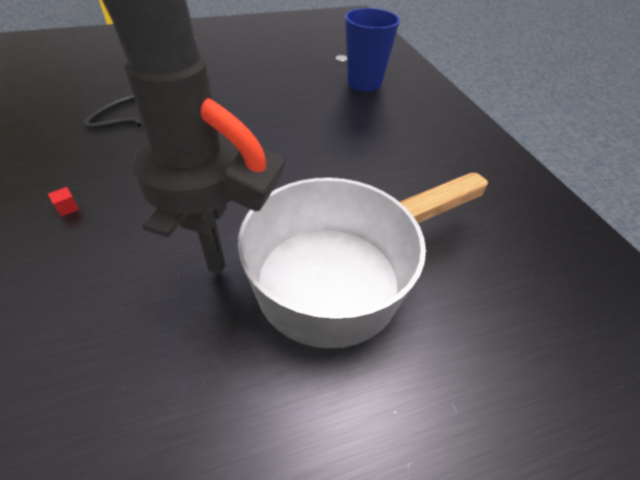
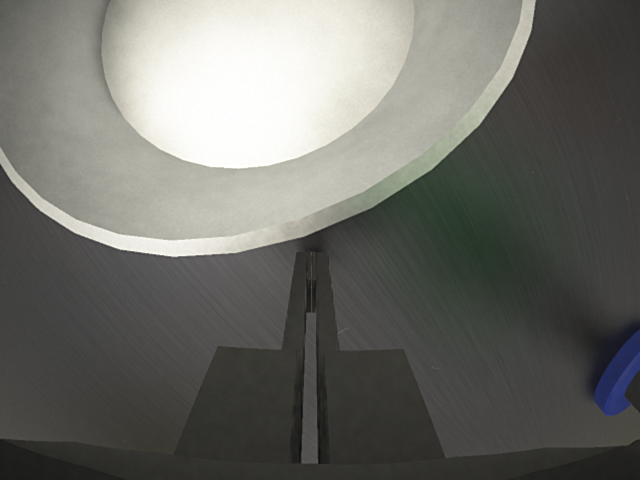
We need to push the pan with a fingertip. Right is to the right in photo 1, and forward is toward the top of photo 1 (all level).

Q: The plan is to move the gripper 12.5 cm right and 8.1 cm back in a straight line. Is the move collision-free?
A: No.
